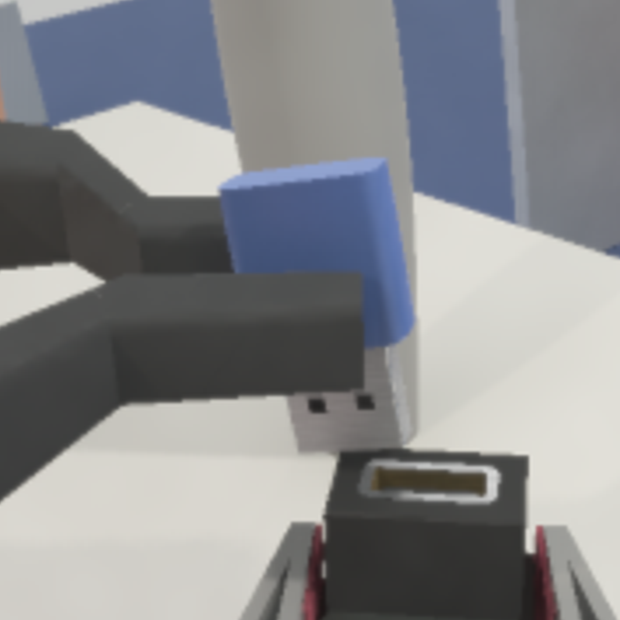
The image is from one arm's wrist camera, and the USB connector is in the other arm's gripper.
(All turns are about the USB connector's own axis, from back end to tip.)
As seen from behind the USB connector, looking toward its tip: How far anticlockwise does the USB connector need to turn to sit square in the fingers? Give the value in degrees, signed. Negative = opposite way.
12.6
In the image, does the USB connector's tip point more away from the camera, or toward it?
away
